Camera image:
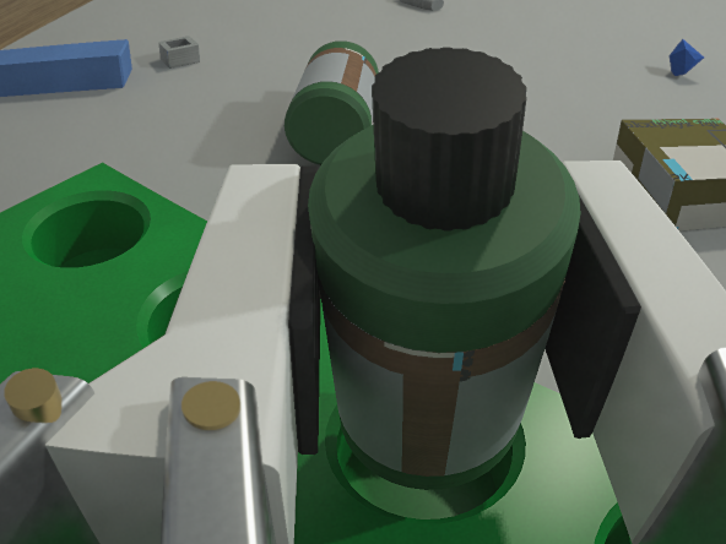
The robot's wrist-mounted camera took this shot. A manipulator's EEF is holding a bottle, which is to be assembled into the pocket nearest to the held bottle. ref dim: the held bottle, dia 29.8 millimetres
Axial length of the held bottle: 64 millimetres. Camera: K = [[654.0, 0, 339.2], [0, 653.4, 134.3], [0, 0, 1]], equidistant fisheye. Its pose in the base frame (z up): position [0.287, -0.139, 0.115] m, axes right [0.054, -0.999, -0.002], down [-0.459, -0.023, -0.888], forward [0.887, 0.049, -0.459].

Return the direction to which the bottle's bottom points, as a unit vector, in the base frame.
[0.19, -0.06, -0.98]
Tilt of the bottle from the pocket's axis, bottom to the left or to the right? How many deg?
Right, 2°
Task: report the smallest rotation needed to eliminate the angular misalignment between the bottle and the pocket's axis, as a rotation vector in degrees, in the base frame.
[3, 11, 0]
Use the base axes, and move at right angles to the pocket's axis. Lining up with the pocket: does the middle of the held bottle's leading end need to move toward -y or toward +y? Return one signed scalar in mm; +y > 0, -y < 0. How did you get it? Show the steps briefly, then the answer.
Move to the right ≈ 0.1 mm, along [-0.16, -0.99, 0.00]
Move further from the camera ≈ 0.0 mm, along [0.99, -0.16, 0.00]
y: 0.1 × -0.99 + 0.0 × -0.16 = -0.1 mm
Answer: -0.1
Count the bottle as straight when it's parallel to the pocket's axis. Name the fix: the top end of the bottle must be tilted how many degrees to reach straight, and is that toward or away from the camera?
11 degrees away from the camera
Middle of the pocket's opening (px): (426, 438)
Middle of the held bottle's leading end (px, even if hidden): (429, 412)
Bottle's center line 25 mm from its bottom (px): (436, 328)
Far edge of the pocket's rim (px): (435, 374)
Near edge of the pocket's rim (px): (414, 512)
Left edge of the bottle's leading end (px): (353, 402)
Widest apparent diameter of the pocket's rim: 178 px
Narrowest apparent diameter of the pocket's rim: 139 px
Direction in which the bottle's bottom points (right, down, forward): [0.07, 0.79, 0.61]
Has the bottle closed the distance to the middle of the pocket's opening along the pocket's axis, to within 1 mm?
No
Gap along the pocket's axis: 7.4 mm
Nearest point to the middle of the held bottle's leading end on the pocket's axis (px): (430, 412)
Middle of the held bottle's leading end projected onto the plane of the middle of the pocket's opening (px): (426, 437)
